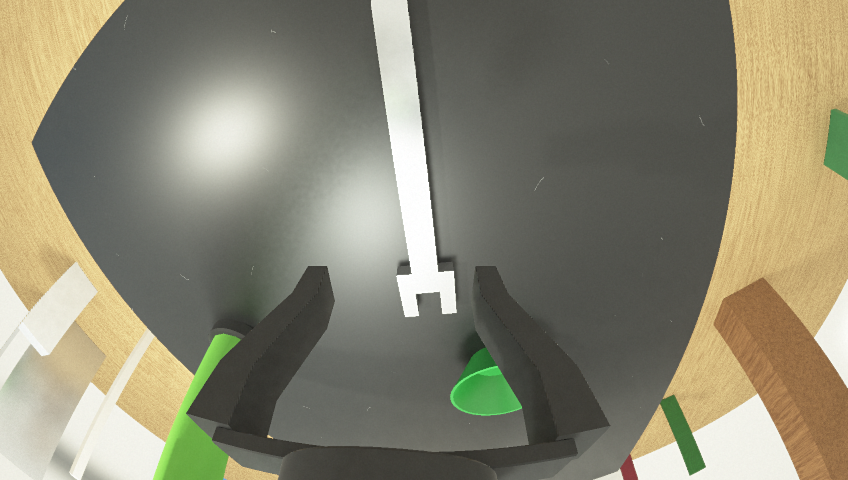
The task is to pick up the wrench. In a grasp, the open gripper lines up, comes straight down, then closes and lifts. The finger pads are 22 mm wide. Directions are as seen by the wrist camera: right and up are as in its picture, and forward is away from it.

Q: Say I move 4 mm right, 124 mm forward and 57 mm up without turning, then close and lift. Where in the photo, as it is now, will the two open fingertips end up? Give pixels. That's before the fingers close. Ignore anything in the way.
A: (376, 198) and (455, 197)

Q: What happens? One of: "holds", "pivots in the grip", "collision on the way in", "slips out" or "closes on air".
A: holds

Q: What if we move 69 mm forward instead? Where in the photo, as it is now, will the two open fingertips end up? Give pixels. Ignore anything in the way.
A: (359, 271) and (457, 271)

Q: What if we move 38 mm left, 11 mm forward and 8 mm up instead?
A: (270, 264) and (393, 266)

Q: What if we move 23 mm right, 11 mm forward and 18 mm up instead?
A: (381, 245) and (513, 245)

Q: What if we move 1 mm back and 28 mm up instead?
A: (329, 225) and (473, 224)
